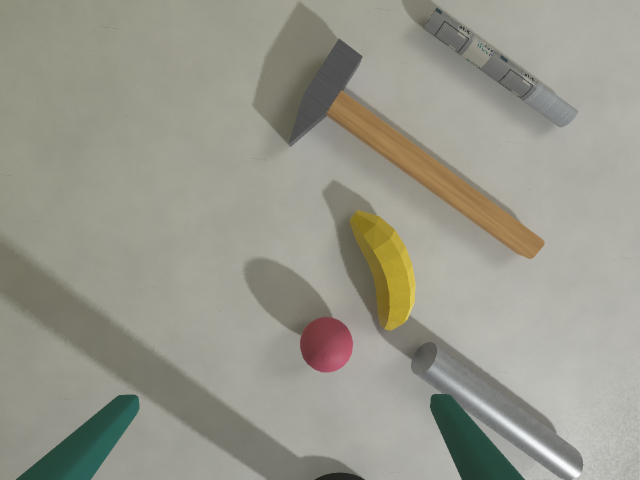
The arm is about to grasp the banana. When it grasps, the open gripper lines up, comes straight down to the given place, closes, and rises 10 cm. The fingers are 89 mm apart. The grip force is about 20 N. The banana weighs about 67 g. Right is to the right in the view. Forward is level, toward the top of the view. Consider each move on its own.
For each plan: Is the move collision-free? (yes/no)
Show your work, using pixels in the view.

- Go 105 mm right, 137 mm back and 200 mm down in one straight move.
Path of the gripper's tip: [285, 402] to [414, 387]
Height above the table: 203 mm to 3 mm
After 225 mm, a finger hits the solid steel rod at [461, 391].
Answer: no

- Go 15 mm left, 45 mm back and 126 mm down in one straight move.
Path of the gripper's tip: [285, 402] to [283, 337]
Height above the table: 203 mm to 76 mm
Nothing is in the way.
Answer: yes
